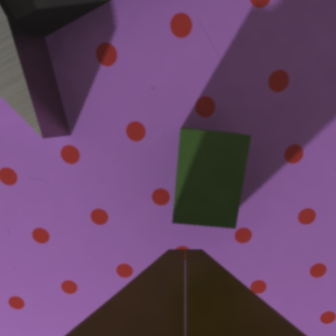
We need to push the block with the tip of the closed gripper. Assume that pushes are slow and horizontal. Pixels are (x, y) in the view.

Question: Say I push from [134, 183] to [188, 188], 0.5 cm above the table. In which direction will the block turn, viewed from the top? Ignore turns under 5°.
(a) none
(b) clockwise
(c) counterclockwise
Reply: c
